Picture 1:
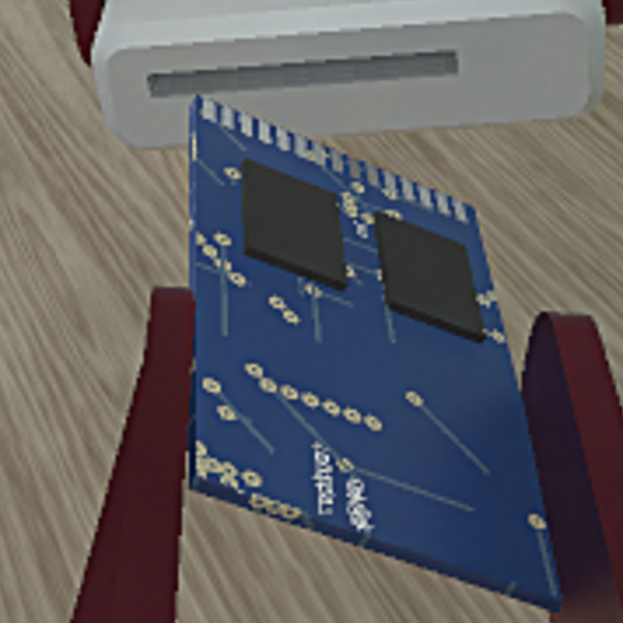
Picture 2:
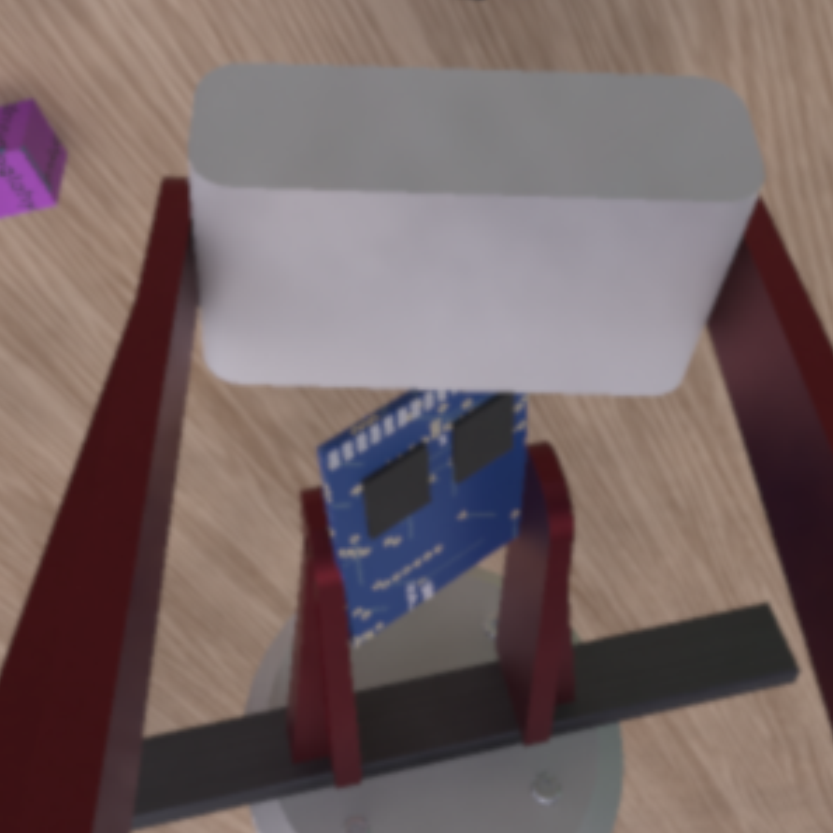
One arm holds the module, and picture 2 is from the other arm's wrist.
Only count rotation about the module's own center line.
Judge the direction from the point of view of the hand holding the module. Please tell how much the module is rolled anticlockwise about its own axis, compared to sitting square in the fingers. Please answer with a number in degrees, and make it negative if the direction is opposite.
-22

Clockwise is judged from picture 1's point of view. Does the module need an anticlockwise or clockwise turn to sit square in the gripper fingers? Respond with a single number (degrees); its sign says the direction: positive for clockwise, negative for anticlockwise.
-22

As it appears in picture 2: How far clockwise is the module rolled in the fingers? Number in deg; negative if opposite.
-22
